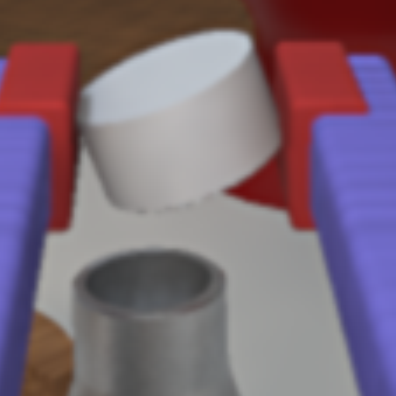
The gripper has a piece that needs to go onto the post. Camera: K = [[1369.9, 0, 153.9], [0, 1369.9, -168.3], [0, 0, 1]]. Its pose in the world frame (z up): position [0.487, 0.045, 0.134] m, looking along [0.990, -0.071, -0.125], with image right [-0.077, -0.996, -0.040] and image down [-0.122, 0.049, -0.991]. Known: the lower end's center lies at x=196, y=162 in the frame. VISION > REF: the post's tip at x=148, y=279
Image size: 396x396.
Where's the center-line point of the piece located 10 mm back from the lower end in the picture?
x=164, y=85
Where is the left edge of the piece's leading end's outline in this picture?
x=108, y=195
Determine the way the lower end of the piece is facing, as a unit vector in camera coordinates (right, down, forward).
[0.37, 0.92, 0.14]
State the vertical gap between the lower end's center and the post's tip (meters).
0.0137 m
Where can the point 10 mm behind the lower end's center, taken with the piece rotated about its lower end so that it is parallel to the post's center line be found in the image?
x=193, y=78
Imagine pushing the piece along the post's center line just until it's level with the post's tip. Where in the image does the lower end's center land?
x=200, y=274
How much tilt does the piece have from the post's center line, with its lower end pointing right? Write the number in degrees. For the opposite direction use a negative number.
+19
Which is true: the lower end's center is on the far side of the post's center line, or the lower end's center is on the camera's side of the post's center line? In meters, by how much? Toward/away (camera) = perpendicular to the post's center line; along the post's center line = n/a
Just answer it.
Far side, 0.0008 m
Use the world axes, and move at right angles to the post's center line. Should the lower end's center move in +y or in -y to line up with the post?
+y
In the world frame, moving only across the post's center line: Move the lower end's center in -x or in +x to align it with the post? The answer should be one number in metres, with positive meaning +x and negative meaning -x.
-0.0004
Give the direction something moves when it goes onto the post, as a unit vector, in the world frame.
[0.00, 0.00, -1.00]
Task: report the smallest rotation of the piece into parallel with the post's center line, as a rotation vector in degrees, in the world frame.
[19, 0, 0]
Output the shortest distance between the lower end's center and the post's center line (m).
0.0062 m
